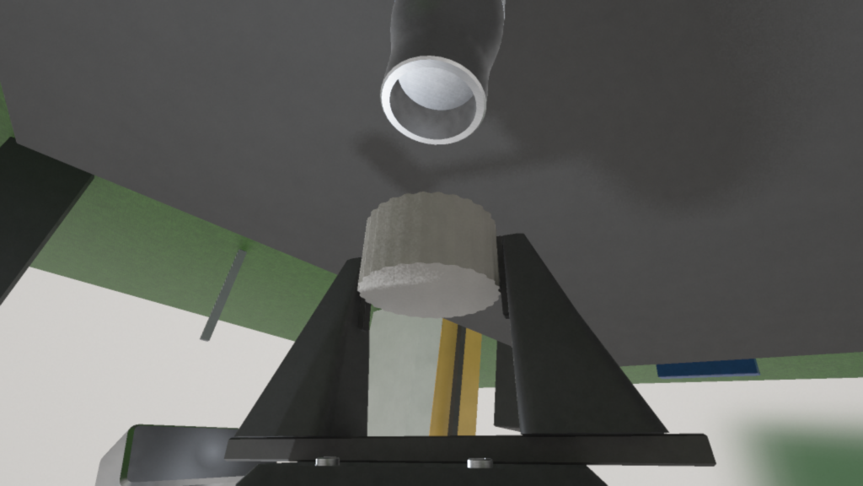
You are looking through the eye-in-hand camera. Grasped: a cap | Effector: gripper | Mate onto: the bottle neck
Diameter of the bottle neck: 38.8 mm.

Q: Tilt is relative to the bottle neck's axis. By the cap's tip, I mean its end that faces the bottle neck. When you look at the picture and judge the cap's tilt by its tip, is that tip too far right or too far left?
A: The tip is too far left.
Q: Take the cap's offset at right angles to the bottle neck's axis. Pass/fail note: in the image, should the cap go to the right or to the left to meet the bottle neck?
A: To the left
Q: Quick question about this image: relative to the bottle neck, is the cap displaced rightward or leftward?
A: It's displaced rightward.
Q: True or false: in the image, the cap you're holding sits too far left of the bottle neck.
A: False
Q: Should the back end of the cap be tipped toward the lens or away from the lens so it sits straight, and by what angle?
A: Away from the lens, 1.7°
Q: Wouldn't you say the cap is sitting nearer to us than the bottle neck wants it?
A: No
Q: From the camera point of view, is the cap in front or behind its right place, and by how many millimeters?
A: Behind, 15 mm
